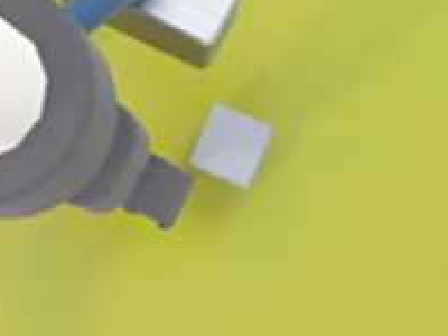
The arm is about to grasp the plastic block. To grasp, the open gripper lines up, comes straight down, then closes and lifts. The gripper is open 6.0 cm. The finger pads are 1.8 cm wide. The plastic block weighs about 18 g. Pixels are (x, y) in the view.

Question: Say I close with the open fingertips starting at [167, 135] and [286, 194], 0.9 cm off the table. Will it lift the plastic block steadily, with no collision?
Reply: Yes
